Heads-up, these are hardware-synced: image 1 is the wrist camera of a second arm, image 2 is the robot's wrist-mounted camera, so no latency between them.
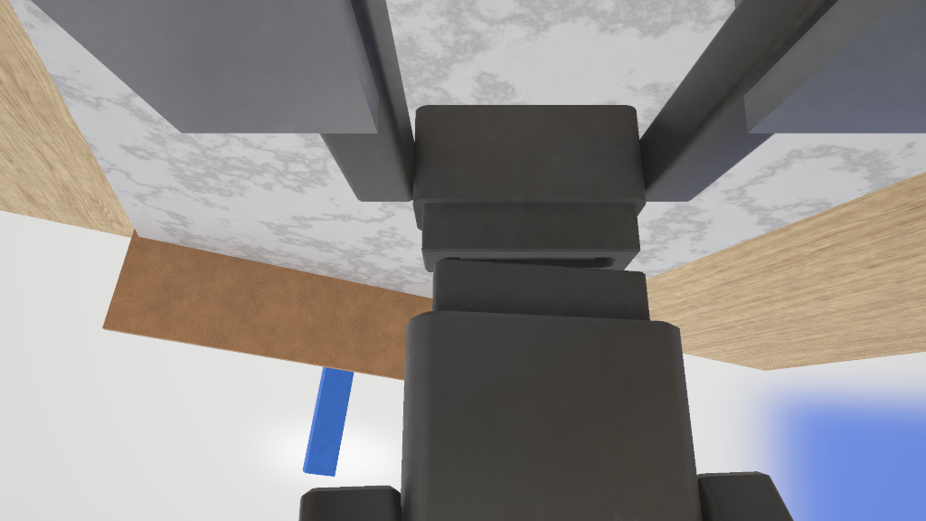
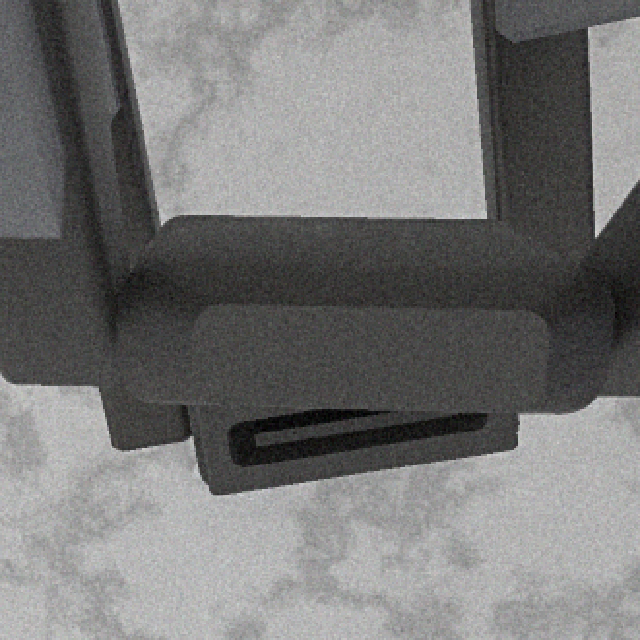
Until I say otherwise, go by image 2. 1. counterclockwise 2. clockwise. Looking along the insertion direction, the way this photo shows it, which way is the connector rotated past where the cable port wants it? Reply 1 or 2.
2

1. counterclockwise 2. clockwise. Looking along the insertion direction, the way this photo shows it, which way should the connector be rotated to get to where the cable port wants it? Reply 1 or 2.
1

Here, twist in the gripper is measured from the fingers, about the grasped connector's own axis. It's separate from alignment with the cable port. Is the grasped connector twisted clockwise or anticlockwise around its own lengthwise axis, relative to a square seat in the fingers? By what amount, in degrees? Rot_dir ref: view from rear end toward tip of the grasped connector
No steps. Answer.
0 deg

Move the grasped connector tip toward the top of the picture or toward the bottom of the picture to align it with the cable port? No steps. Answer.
Down

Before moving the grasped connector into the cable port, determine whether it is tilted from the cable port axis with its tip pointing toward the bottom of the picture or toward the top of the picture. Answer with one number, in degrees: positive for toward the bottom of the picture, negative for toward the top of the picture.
0
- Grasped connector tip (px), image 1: (540, 270)
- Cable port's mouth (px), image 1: (527, 262)
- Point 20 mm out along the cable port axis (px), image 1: (532, 393)
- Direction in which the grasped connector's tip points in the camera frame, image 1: [0.00, -0.95, 0.32]
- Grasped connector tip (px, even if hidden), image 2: (329, 260)
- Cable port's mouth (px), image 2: (355, 426)
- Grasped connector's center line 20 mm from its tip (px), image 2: (342, 293)
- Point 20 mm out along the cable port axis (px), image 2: (371, 482)
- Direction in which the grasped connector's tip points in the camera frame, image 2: [0.09, -0.35, 0.93]
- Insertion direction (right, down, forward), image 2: [0.09, -0.35, 0.93]
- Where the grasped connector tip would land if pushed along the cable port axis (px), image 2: (326, 250)
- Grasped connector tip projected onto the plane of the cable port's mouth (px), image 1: (538, 216)

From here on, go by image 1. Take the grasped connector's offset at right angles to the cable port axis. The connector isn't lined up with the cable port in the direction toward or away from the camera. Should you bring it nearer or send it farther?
Farther

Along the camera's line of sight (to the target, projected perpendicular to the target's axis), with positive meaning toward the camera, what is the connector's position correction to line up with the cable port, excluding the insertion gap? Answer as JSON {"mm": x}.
{"mm": -18}
